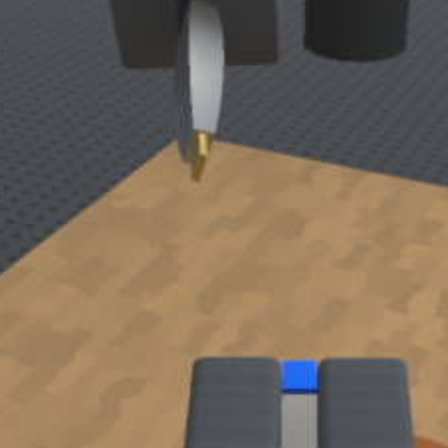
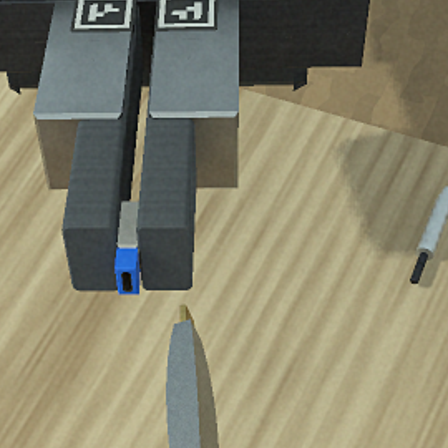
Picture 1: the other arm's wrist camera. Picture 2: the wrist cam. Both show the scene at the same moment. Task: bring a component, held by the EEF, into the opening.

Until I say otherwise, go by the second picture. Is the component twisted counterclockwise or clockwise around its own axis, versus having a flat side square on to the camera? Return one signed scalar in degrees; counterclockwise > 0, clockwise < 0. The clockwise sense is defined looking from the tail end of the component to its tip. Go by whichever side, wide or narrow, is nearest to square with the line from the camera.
18
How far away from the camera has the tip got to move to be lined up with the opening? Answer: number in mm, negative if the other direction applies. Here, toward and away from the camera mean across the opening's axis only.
21
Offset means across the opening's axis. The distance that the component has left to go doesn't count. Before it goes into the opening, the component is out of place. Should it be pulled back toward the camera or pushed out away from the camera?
Pushed out
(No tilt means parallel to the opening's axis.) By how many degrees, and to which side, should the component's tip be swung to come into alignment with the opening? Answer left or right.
4 degrees, right
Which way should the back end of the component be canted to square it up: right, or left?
It should be canted left.
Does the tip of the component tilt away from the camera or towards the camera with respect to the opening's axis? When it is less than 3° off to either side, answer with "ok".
Away
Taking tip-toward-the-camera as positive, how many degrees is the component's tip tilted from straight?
-4 degrees
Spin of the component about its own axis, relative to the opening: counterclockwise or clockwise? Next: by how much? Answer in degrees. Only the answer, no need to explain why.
Counterclockwise, 18°
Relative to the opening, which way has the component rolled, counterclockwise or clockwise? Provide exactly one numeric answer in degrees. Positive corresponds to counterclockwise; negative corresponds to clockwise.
18
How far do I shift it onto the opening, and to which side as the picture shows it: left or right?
13 mm to the left
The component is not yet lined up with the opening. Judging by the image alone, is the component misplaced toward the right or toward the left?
Toward the right
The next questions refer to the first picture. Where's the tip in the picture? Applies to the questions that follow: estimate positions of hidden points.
(199, 168)
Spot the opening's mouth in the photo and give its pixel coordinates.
(299, 381)
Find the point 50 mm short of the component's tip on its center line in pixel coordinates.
(197, 10)
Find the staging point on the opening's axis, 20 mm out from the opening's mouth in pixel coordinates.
(299, 297)
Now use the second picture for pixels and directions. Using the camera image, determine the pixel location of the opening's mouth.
(126, 282)
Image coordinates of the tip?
(187, 313)
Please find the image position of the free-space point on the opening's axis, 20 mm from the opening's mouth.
(120, 347)
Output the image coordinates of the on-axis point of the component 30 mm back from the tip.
(193, 429)
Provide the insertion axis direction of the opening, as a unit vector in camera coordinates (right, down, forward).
[0.04, -0.83, 0.56]
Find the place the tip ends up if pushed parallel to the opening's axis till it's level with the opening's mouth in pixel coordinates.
(191, 218)
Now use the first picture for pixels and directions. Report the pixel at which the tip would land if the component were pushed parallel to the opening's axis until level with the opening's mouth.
(185, 277)
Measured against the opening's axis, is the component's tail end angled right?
No
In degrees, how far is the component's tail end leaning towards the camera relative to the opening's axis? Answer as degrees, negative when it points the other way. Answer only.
3
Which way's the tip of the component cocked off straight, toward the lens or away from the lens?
Away
